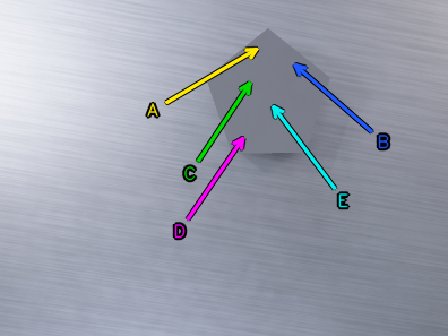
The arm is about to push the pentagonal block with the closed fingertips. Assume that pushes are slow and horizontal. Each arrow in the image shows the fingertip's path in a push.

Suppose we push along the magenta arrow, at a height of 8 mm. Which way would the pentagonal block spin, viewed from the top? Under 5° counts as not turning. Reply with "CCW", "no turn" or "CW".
no turn
